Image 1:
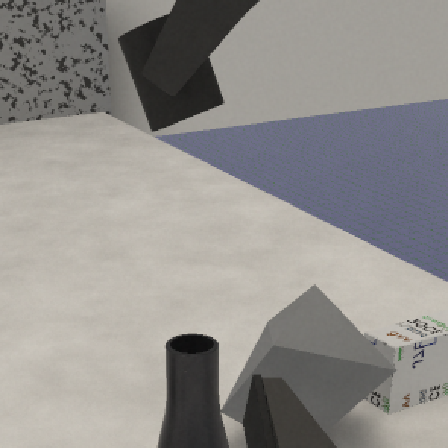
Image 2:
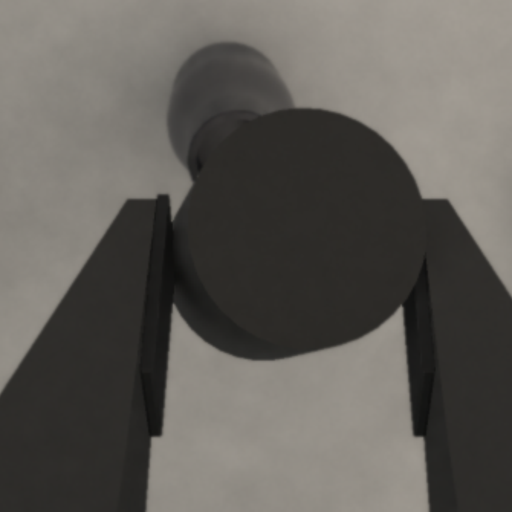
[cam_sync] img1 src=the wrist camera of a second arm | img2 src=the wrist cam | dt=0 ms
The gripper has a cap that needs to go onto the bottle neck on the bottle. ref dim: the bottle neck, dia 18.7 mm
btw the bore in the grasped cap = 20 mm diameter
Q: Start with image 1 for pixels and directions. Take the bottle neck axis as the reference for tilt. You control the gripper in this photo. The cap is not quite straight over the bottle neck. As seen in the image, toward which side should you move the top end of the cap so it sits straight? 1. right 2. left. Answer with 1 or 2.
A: 1

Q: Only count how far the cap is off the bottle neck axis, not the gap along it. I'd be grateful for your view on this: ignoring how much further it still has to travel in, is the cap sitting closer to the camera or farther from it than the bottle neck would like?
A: farther

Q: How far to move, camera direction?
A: 0.9 mm toward the camera.

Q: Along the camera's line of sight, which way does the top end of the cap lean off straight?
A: Away from the camera

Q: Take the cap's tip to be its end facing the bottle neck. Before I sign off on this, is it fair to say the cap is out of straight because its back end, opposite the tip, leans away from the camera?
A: Yes
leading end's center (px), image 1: (188,117)
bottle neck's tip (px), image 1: (191,344)
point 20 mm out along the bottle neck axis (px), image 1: (191,291)
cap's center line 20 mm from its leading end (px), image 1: (166,55)
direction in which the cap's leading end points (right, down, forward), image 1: [0.37, 0.91, 0.20]
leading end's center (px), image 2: (262,261)
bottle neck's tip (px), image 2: (238,160)
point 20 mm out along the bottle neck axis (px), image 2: (241,180)
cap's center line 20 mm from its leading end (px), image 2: (291,239)
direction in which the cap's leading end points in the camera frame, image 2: [-0.17, 0.20, 0.96]
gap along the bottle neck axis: 78.1 mm
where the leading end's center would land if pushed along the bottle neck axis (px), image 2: (243,157)
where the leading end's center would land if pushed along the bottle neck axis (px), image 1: (190,343)
